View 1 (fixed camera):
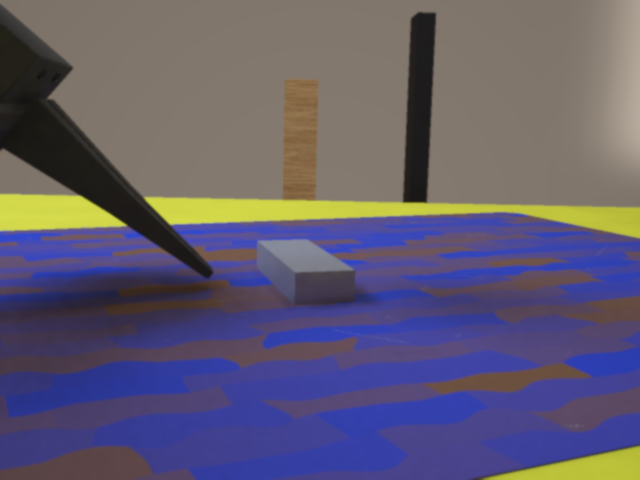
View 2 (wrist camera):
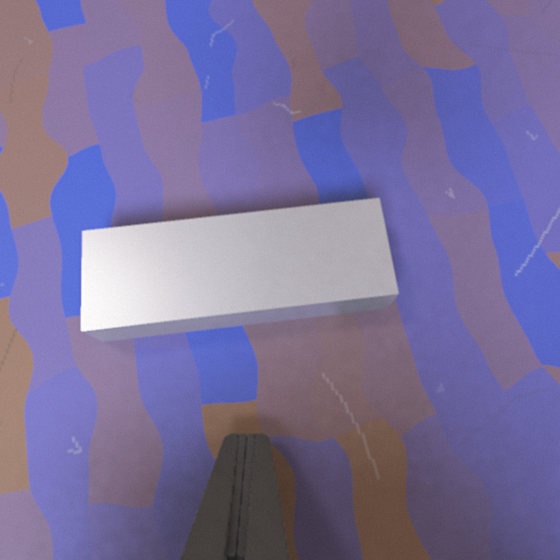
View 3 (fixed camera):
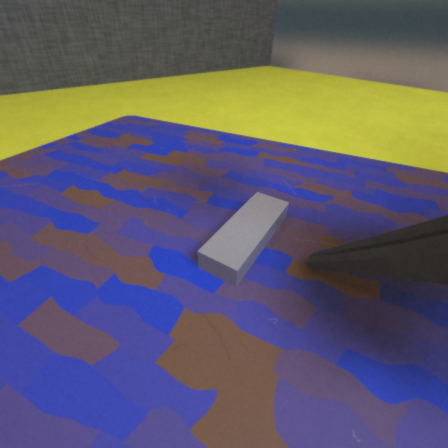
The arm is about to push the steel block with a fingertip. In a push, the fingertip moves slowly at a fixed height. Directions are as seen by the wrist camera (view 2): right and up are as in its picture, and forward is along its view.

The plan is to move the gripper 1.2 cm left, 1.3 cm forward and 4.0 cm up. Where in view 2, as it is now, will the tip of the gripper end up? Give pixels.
(208, 280)

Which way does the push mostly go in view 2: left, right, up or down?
up

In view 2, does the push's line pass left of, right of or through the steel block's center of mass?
Left of it

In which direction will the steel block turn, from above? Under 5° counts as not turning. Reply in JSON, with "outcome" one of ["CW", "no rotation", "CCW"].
{"outcome": "CW"}
